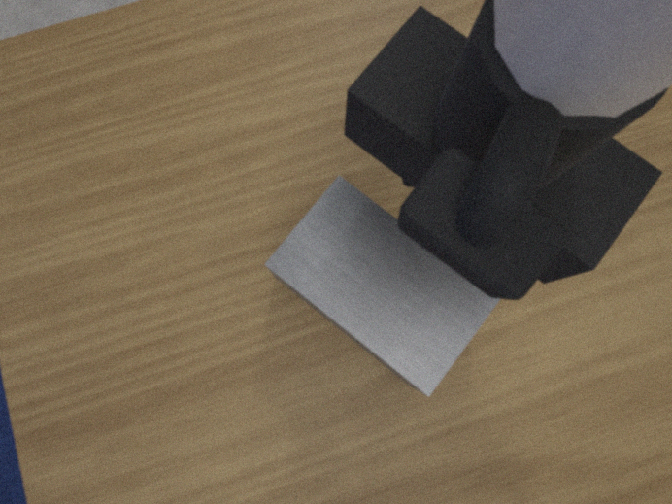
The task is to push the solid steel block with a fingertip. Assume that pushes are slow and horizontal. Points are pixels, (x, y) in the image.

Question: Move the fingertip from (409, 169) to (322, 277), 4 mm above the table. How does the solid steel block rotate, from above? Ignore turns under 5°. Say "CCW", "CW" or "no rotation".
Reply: CCW
